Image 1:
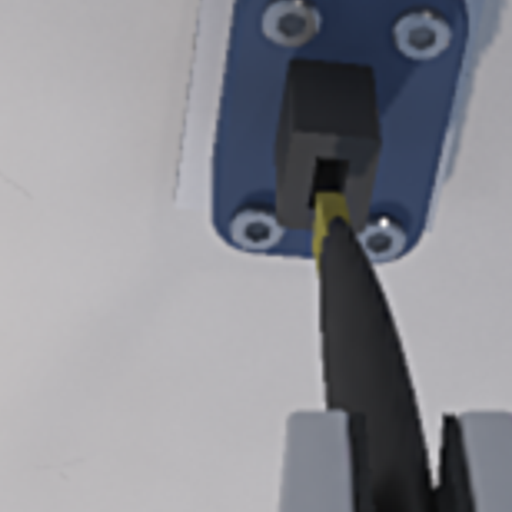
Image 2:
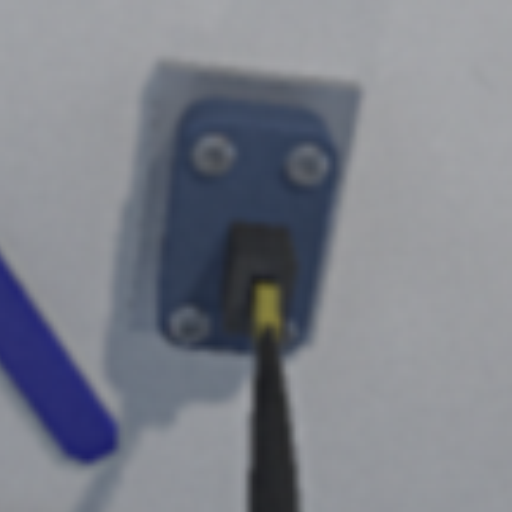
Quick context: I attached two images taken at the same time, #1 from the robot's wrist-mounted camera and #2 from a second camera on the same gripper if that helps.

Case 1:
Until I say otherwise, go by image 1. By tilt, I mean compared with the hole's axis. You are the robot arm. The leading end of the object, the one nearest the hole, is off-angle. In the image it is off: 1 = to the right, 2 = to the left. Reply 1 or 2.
2
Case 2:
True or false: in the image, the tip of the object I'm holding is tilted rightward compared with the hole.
False
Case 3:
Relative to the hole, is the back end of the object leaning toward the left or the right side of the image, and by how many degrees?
Toward the right side, 3 degrees
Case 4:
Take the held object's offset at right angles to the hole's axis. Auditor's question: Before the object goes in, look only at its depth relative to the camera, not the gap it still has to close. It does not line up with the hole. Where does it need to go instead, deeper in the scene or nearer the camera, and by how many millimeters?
Nearer the camera, 1.5 mm
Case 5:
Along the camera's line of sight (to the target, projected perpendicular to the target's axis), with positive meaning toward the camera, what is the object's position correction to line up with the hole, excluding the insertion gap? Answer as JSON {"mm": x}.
{"mm": 1.5}
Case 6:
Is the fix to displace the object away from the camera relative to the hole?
No
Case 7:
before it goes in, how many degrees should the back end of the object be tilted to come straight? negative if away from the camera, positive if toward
-17°
